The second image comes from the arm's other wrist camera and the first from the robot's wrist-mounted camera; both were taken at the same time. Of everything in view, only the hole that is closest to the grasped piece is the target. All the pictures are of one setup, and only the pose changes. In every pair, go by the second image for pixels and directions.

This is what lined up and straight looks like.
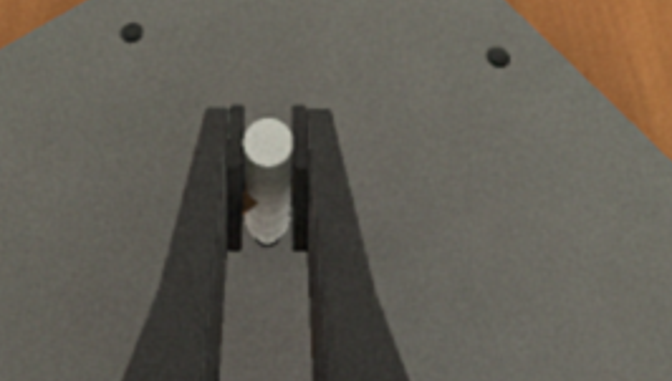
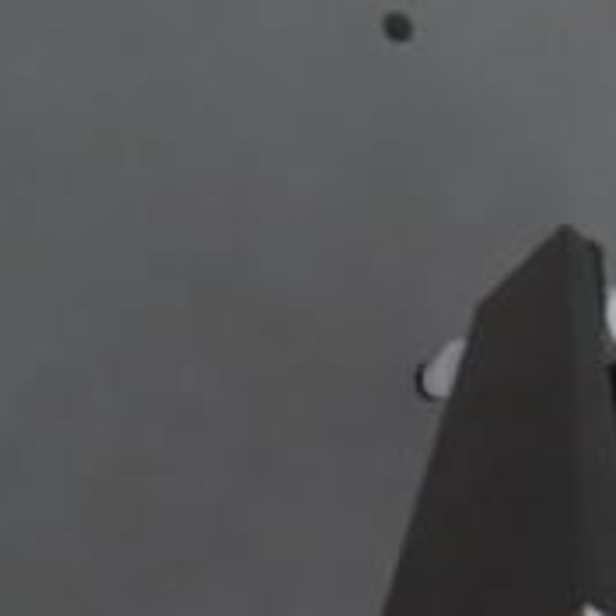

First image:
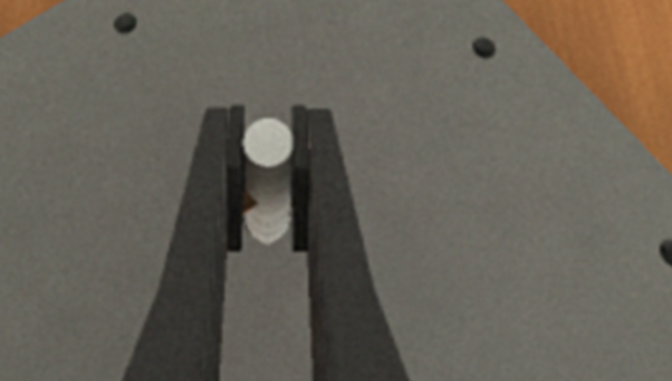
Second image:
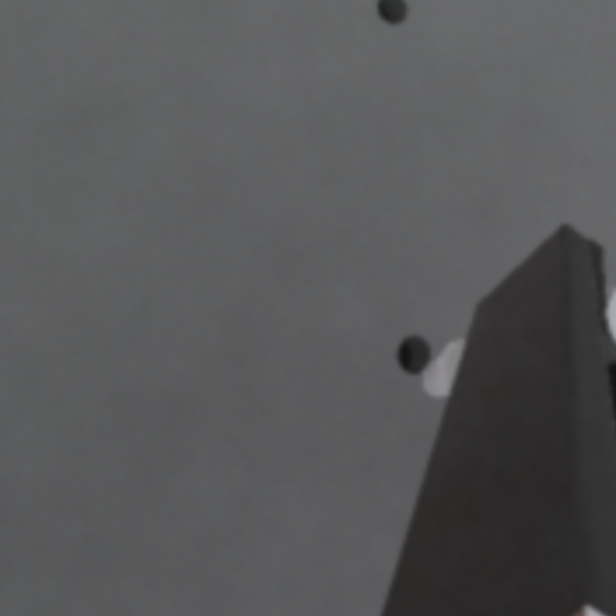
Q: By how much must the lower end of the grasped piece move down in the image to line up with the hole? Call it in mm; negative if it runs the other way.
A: -4
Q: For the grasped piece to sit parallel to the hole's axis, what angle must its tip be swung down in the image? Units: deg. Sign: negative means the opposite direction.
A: -4
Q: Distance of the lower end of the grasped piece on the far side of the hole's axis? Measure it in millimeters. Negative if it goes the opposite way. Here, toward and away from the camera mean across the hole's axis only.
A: 0

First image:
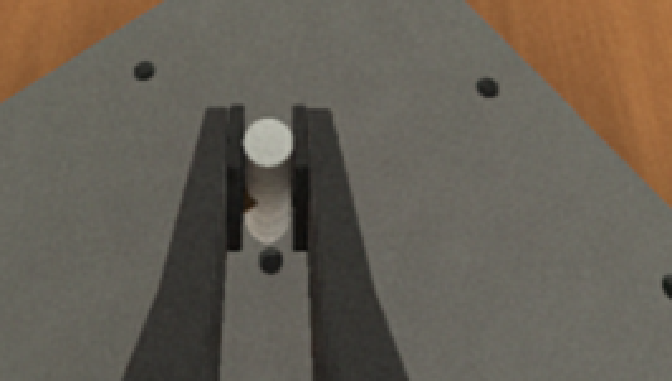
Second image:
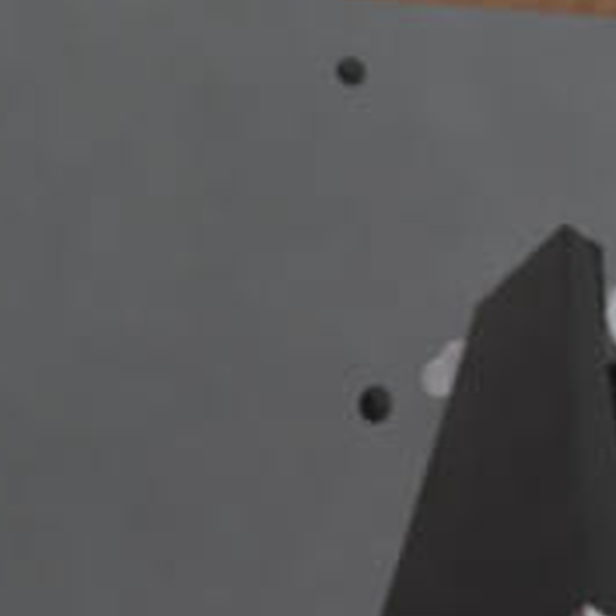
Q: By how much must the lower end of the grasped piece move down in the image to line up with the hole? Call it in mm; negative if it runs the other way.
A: 1
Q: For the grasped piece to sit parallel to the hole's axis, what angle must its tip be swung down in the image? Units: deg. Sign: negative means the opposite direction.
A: 0
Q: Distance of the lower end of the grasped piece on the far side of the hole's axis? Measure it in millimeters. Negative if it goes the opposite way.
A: 1

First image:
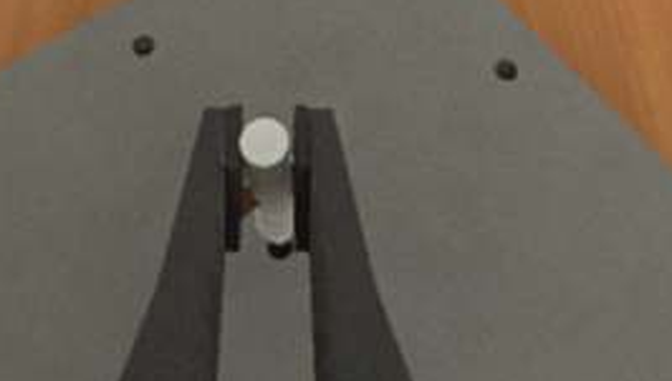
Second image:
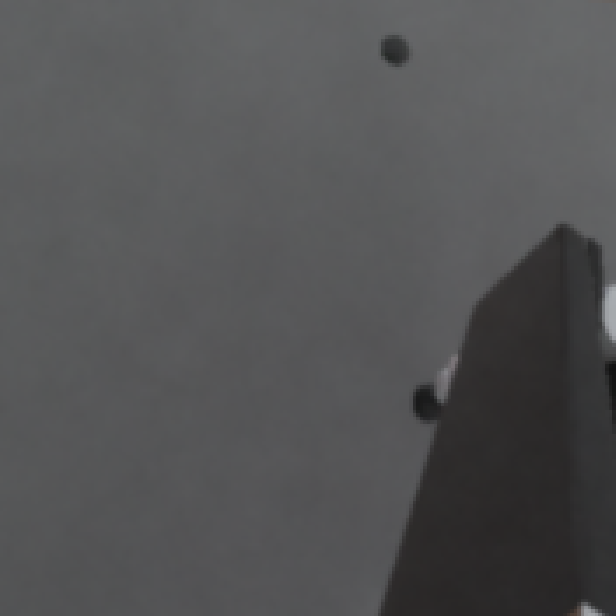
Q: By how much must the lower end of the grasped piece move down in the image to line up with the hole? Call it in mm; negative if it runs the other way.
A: 1
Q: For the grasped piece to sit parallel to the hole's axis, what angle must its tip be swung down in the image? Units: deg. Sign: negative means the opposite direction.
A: -3
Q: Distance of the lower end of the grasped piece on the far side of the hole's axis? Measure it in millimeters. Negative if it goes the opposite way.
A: 1
